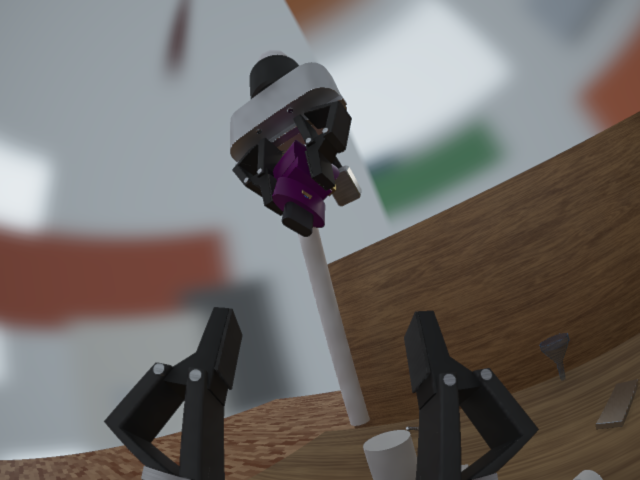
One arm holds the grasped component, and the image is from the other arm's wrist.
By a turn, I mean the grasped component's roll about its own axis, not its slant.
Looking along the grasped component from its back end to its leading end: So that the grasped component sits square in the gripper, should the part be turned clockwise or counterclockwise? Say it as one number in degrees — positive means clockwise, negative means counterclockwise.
-20
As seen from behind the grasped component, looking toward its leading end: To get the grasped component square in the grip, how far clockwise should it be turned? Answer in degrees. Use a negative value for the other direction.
-20
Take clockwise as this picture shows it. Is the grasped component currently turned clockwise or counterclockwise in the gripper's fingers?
Counterclockwise
